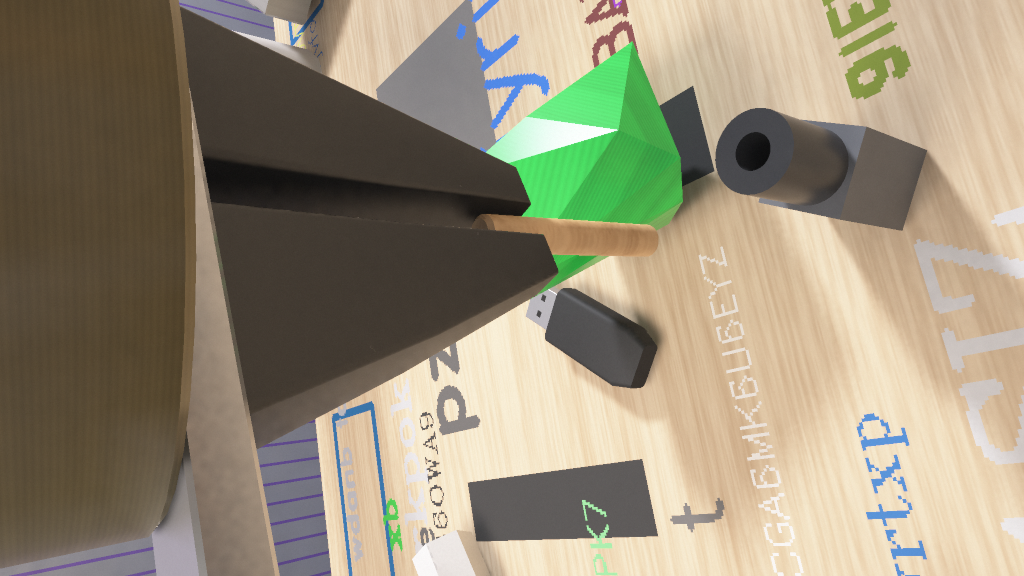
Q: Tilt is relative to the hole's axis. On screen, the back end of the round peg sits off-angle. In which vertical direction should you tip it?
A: Up

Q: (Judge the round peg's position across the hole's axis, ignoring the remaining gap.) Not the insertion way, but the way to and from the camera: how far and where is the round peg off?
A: 17.4 mm too far from the camera

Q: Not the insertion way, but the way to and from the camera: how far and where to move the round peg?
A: 17.4 mm closer to the camera

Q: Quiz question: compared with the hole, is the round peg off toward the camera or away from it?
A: Away from it

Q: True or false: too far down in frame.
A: True
